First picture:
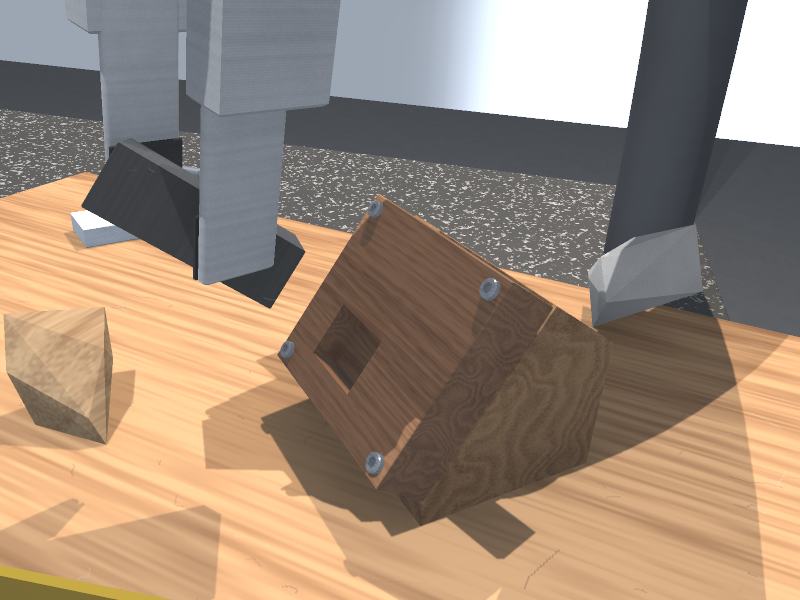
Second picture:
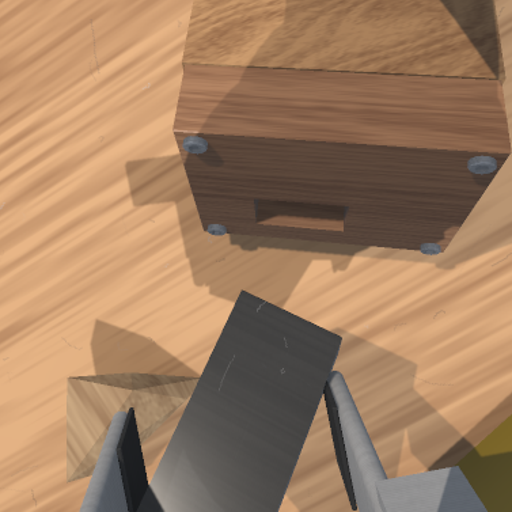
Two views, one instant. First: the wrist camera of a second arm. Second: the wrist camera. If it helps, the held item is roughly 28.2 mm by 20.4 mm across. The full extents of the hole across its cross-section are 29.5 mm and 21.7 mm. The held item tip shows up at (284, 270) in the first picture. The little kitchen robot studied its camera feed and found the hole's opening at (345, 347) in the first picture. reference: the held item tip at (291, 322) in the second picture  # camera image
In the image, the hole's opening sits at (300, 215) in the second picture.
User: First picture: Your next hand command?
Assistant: Tilt the held item's tail end 5° down in the image and 19° toward the camera, pivoting on its leading end. Shift the held item 15.1 mm down in the image and 2.8 mm away from the camera. Then push it straight in.
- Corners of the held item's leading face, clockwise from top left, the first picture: (296, 235), (306, 251), (270, 309), (264, 286)
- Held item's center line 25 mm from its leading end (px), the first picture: (213, 230)
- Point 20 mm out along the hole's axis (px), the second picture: (296, 276)
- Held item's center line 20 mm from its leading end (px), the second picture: (260, 394)
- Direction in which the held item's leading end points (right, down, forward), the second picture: [0.45, -0.78, 0.44]
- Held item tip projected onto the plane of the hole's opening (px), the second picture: (298, 196)
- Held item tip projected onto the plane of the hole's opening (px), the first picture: (367, 310)
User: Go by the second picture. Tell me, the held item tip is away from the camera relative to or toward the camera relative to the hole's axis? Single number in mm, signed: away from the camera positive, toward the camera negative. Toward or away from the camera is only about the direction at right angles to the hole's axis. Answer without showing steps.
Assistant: -15.3
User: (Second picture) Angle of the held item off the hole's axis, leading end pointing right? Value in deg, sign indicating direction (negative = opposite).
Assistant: 20
